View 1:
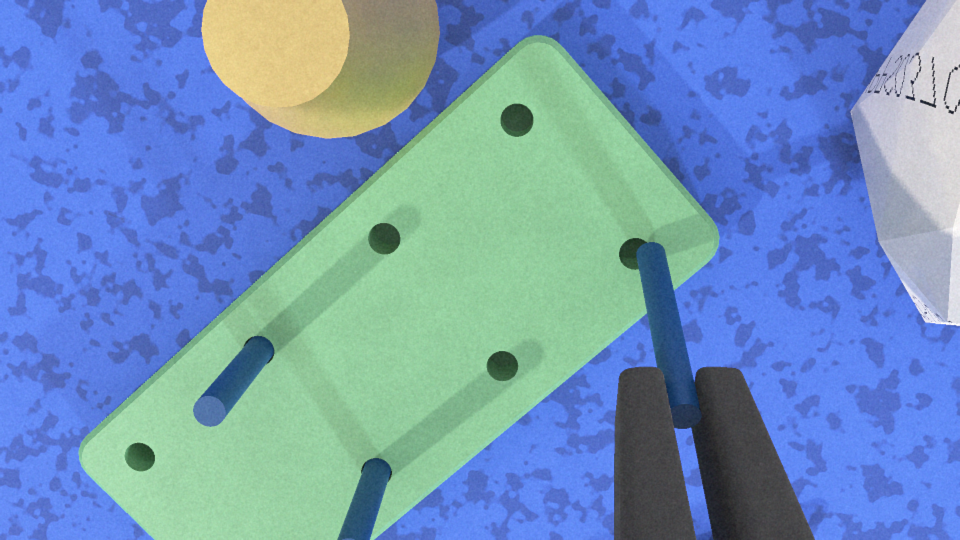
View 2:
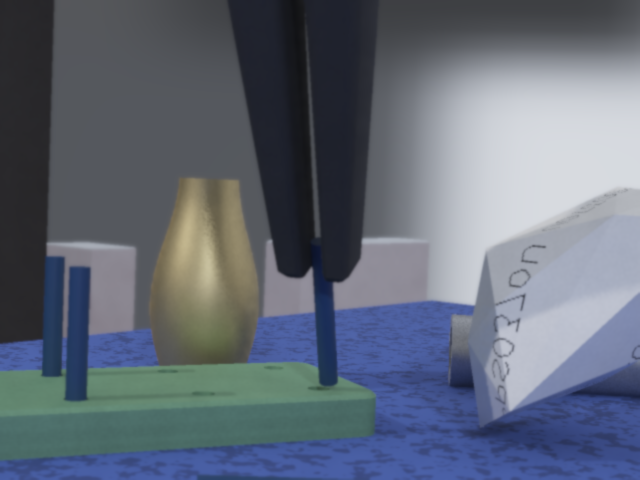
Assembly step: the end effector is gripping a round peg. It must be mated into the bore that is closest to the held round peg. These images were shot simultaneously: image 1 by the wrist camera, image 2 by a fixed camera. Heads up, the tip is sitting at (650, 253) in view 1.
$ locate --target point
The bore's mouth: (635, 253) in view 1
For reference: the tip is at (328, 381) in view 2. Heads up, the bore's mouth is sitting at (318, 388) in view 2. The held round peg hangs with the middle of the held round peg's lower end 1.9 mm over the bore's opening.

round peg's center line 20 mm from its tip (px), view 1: (667, 333)
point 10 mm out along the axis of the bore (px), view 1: (641, 267)
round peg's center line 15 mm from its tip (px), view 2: (325, 327)
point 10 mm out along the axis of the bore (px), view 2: (320, 347)
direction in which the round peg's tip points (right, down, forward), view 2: [0.05, 0.90, 0.43]
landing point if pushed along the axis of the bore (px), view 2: (328, 389)
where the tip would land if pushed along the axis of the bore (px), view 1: (649, 251)
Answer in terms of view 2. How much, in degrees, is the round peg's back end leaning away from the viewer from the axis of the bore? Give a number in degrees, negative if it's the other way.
-23
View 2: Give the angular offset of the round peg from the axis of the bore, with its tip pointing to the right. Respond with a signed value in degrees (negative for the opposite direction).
5
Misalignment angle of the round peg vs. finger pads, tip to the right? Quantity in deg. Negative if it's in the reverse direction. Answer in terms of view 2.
0
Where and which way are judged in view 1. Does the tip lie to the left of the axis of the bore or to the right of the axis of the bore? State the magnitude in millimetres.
right, 2.3 mm
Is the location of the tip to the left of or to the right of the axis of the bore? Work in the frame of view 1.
right
